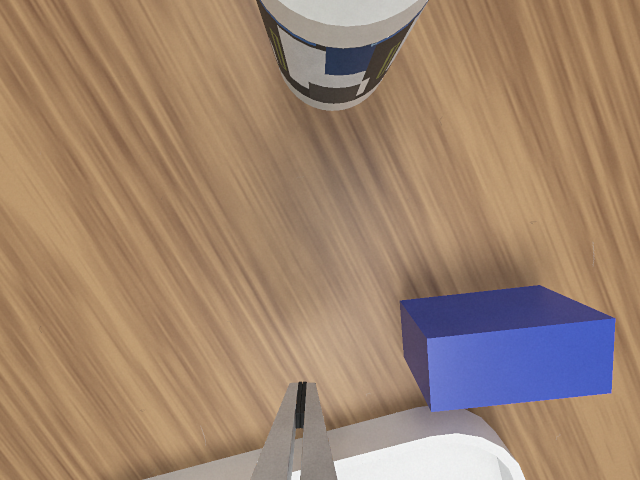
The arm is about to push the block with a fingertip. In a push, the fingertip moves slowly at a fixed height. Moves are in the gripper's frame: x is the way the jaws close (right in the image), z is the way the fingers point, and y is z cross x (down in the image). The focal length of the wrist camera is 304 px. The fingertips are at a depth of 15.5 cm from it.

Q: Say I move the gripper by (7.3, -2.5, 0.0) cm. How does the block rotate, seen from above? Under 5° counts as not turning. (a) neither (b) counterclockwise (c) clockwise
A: c

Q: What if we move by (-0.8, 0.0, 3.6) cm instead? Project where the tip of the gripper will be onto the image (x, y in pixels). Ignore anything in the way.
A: (292, 350)

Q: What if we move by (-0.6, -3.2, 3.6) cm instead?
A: (294, 302)

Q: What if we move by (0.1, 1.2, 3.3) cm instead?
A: (307, 370)

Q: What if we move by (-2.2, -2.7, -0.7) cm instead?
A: (253, 345)
